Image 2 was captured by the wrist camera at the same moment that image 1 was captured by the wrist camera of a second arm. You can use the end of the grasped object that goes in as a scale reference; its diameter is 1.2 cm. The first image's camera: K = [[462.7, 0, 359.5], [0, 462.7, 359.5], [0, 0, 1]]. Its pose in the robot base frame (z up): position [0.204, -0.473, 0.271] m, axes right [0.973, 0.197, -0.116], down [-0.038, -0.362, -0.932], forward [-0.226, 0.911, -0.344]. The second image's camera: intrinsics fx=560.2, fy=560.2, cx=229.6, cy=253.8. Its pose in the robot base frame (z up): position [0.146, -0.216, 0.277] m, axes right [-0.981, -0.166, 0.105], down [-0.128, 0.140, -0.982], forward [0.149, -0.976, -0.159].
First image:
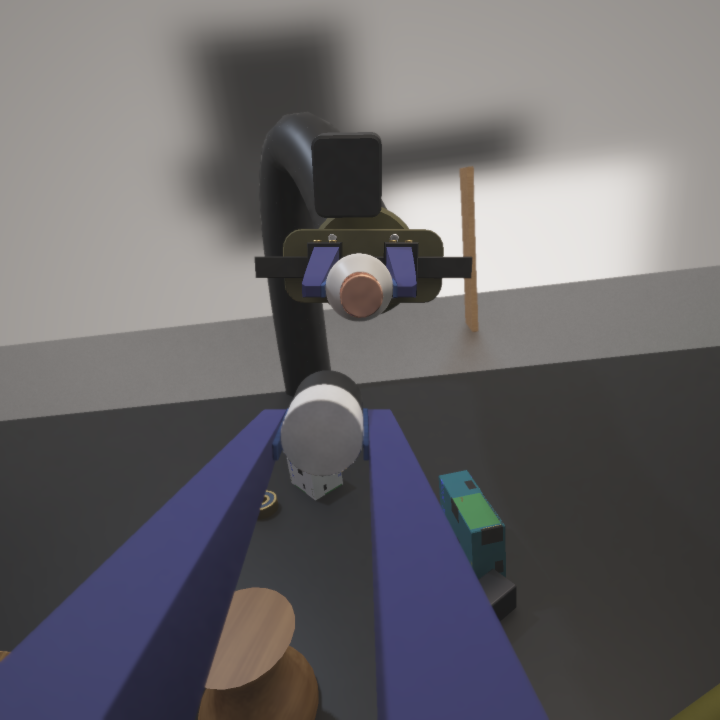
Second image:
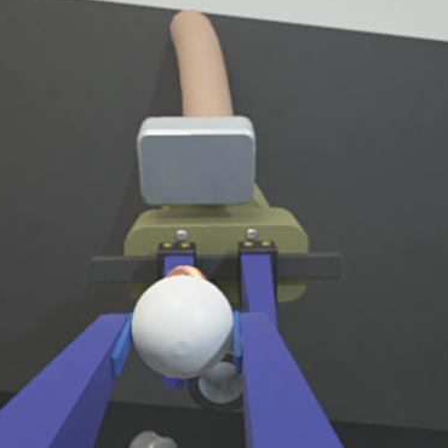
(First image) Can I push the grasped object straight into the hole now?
No. Shift the grasped object 9.2 mm to the left and 29.1 mm toward the bottom of the picture. Then push it straight in.

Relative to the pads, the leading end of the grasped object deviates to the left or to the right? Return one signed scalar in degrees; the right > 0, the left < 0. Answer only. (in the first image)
3
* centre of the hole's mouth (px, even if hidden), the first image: [328, 402]
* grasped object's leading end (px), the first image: [361, 296]
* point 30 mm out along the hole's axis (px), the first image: [334, 372]
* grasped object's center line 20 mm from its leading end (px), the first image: [359, 289]
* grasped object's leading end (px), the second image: [185, 287]
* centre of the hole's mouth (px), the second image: [221, 382]
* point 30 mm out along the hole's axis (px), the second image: [224, 446]
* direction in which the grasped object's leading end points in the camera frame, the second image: [-0.06, -0.27, 0.96]
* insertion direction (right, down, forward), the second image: [-0.03, -0.26, 0.96]
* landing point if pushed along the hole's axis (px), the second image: [185, 283]
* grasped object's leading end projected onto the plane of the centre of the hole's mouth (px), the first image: [361, 297]

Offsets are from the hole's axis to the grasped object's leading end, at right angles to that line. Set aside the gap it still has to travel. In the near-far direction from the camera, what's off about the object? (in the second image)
It's too near the camera.

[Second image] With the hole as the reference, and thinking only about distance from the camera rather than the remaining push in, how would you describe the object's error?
Closer to the camera than the target
